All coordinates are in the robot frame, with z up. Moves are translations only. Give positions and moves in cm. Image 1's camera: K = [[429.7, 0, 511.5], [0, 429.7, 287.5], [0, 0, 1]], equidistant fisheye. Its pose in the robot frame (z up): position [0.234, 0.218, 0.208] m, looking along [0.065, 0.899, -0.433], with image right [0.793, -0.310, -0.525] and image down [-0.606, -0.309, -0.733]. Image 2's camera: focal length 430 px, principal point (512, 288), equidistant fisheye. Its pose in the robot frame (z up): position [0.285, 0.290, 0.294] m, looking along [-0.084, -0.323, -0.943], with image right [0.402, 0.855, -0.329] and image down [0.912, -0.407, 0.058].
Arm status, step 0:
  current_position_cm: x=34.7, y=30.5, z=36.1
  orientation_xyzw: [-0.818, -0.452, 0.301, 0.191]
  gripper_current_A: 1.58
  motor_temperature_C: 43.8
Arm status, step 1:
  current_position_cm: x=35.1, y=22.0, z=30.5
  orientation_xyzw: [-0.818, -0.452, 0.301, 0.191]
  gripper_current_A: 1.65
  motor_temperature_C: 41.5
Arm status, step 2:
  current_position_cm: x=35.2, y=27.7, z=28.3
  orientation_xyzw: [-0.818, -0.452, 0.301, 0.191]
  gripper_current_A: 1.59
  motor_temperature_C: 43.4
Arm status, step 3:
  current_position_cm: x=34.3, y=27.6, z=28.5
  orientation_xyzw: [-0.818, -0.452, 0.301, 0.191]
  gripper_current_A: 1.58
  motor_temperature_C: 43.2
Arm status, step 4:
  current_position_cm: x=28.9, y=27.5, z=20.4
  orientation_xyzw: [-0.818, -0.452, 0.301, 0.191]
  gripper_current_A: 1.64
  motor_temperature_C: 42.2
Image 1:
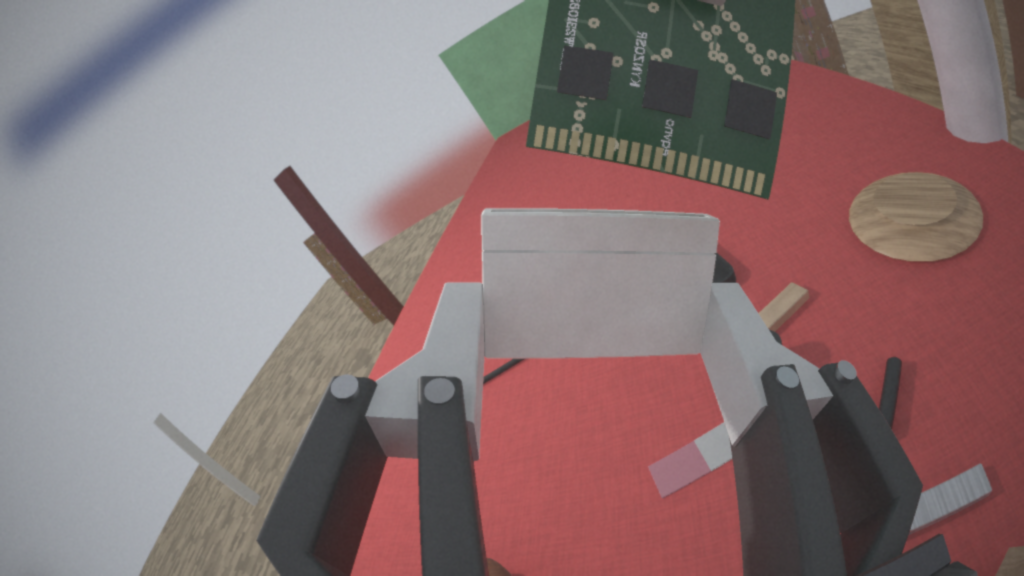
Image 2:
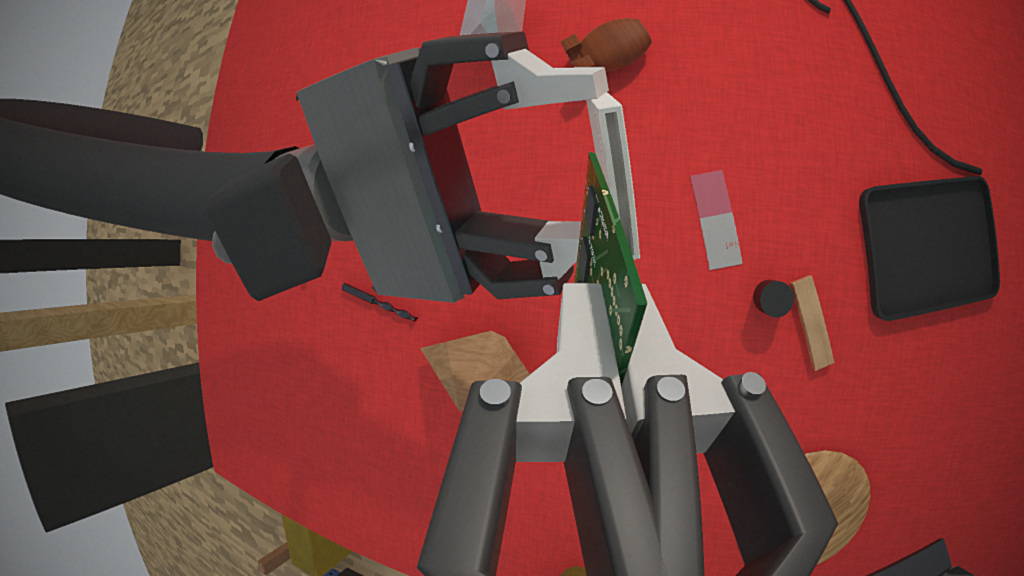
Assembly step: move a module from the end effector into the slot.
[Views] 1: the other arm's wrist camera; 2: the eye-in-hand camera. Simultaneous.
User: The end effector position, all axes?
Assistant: x=28.9, y=27.5, z=20.4

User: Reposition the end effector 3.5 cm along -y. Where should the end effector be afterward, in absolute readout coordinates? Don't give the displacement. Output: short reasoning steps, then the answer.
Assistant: Now at x=28.9, y=27.5, z=20.4
Move by x=0.0, y=-3.5, z=0.0
x: 28.9 + 0.0 = 28.9
y: 27.5 - 3.5 = 24.0
z: 20.4 + 0.0 = 20.4
=> x=28.9, y=24.0, z=20.4
